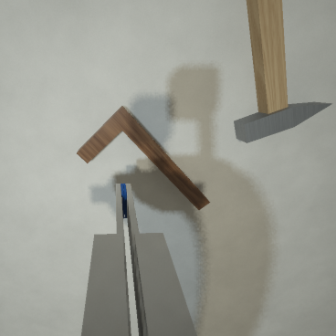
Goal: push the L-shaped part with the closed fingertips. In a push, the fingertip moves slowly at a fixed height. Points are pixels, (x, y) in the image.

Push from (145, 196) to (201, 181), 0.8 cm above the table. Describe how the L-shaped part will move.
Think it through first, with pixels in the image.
In the image, it goes mostly right.
The center of mass is at (147, 156).
The push's line passes below the center of mass.
Pushing right, below the center of mass, turns it counterclockwise.
Answer: It slides, and turns counterclockwise by about 20° (seen from above).
